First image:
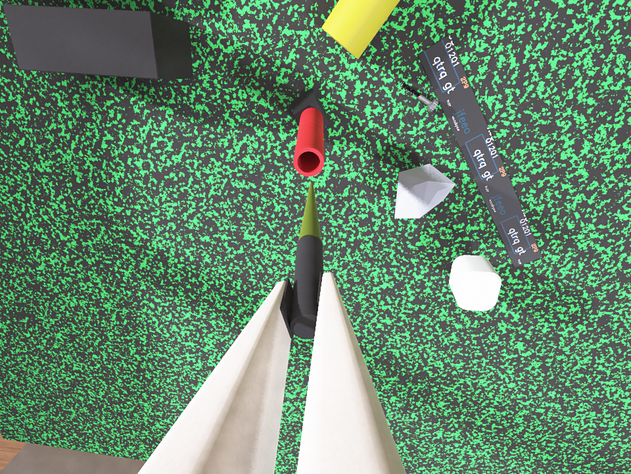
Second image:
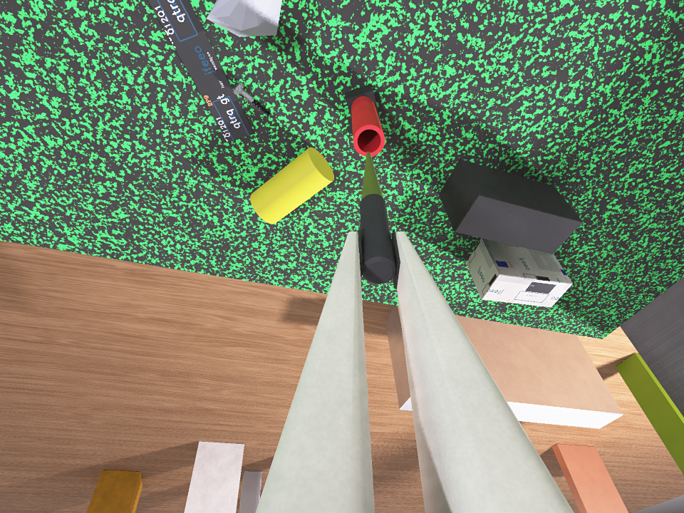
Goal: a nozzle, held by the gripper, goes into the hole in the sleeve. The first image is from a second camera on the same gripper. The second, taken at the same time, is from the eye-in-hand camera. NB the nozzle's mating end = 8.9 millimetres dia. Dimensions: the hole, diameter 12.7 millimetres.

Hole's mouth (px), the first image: (308, 162)
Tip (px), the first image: (311, 184)
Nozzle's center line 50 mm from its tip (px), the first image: (310, 238)
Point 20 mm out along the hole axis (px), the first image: (307, 177)
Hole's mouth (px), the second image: (369, 141)
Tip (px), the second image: (368, 153)
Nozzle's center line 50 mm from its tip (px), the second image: (372, 199)
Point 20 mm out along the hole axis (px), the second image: (371, 152)
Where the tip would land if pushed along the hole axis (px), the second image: (365, 138)
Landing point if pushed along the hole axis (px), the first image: (312, 163)

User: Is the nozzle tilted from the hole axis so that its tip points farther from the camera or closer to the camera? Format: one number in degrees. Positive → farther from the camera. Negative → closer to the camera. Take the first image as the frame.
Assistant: +2

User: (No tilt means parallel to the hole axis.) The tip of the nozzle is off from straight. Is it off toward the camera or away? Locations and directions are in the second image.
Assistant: toward

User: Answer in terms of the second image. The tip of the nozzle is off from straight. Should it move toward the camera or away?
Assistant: away
